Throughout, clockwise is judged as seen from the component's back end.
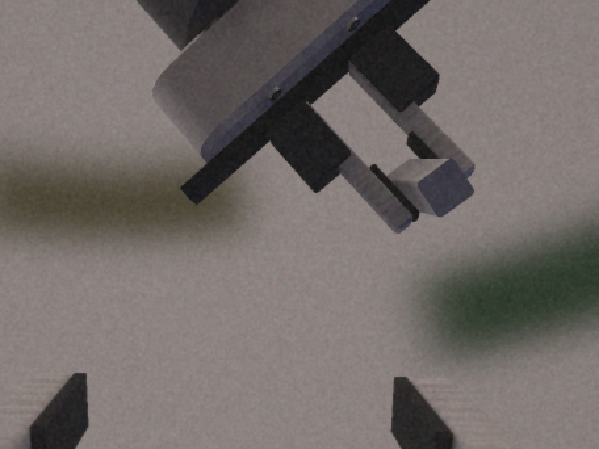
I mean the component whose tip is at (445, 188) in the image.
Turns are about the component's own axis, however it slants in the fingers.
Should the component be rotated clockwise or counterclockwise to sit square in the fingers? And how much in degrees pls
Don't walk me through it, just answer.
Clockwise, 3.9°
